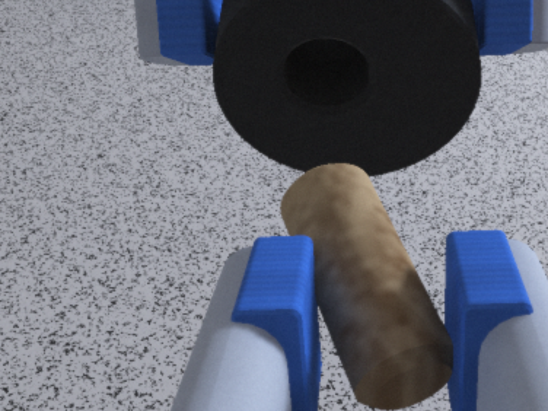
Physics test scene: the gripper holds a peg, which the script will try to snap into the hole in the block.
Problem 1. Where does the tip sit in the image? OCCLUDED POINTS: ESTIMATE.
x=322, y=190

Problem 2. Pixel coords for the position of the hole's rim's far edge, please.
x=325, y=110

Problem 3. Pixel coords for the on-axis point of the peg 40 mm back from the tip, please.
x=410, y=383

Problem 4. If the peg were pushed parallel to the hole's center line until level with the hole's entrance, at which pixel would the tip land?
x=325, y=71

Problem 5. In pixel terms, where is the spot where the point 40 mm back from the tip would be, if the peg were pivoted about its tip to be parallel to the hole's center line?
x=316, y=401

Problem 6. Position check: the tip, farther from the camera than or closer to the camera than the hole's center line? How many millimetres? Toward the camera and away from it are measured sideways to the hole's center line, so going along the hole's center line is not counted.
closer, 1.8 mm

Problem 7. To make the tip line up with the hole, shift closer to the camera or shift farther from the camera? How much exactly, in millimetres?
farther, 1.8 mm

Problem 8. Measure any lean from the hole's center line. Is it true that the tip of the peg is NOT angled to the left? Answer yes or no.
no

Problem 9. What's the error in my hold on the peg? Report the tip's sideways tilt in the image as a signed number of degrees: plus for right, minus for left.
-20°

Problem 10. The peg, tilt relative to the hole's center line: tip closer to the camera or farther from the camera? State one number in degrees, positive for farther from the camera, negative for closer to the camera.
2

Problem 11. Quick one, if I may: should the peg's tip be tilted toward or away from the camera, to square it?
Toward

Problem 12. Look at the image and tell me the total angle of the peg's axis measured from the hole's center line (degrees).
20°
